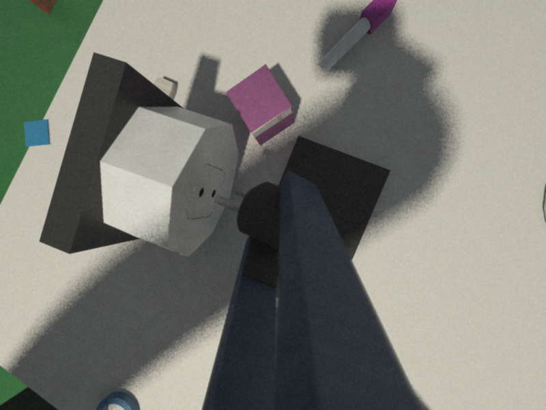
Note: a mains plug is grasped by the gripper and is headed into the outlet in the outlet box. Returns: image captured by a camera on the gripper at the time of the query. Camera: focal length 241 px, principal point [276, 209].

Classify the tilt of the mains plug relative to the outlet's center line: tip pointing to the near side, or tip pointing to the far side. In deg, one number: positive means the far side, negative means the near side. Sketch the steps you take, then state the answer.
If it were straight, the mains plug would be seen about 72° from end-on
It's seen about 64° from end-on
Its rear end leans 72 - 64 = 8° to the near side, so its tip points to the far side
So: 8

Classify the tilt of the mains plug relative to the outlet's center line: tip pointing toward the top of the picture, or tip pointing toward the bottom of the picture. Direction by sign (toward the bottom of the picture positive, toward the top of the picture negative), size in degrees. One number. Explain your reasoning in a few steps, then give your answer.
Tip at [226, 194]
30 mm back along its center line: [277, 215]
If it were straight, that would be at [279, 213]
The difference has a component of 2.9 px toward the bottom of the picture
At about 1.97 px/mm, that's 2.9 / 1.97 = 1.5 mm
Its rear end leans asin(1.5 / 30) = 3° that way, so its tip points toward the top of the picture
So: -3

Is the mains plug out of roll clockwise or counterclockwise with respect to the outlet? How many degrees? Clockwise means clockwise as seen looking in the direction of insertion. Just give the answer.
20° counterclockwise

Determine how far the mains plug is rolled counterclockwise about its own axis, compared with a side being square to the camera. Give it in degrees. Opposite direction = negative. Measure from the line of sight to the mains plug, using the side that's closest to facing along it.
25

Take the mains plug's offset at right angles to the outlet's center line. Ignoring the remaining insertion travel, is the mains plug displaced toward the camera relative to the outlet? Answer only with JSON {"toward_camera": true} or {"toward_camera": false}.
{"toward_camera": true}
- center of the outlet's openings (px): [208, 193]
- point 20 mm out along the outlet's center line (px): [238, 203]
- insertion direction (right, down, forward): [-0.94, -0.33, 0.10]
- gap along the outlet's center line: 17.2 mm
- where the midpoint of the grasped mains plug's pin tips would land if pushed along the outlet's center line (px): [197, 183]
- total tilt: 9°
